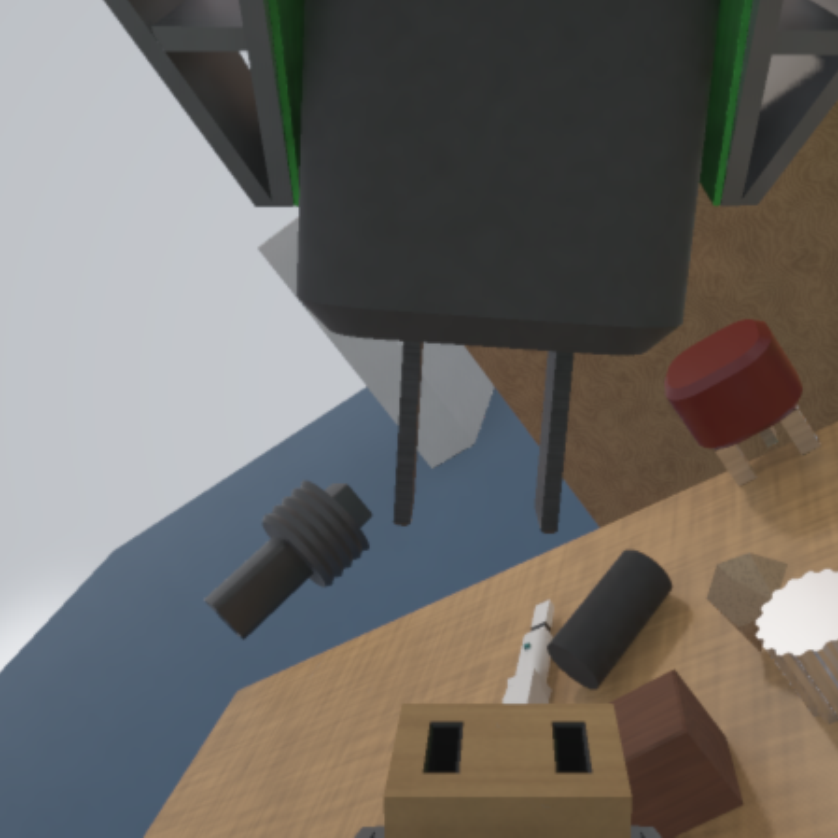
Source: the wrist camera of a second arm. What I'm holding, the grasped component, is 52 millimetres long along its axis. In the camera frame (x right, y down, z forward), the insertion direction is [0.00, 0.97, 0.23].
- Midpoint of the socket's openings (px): (507, 746)
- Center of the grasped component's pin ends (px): (475, 518)
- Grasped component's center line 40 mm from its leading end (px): (509, 49)
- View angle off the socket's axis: 54.6 degrees
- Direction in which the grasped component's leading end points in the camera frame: [-0.08, 0.98, 0.20]
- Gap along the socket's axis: 25 mm
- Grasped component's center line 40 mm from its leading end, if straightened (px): (470, 44)
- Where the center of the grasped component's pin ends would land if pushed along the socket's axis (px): (477, 766)
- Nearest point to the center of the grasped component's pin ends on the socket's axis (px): (507, 506)
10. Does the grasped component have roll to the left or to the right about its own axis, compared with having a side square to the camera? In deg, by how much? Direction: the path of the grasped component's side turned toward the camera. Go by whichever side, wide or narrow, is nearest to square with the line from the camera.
Right, 2.4 degrees
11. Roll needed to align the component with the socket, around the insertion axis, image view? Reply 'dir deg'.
cw 3.0
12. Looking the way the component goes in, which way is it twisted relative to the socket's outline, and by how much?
Counterclockwise, 3.0°
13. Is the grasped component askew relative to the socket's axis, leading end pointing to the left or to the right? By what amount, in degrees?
Left, 4.4 degrees
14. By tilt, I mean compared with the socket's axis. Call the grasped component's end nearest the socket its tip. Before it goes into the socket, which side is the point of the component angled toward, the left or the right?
It's angled toward the left.
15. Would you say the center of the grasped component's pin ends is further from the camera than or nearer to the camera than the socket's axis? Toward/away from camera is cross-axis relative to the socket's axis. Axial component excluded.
Nearer
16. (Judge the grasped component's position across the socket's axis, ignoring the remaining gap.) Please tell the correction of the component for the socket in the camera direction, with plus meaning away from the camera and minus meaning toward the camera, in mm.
+3 mm
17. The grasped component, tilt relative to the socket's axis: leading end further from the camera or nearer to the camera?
Nearer
